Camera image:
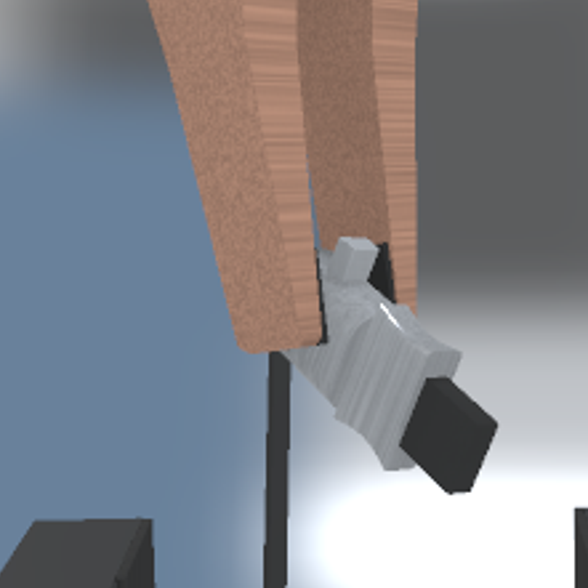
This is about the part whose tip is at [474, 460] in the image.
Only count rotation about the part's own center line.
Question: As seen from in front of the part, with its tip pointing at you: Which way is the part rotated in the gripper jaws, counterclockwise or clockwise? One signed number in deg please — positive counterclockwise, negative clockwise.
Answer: -5

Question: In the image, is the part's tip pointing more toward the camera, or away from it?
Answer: Toward
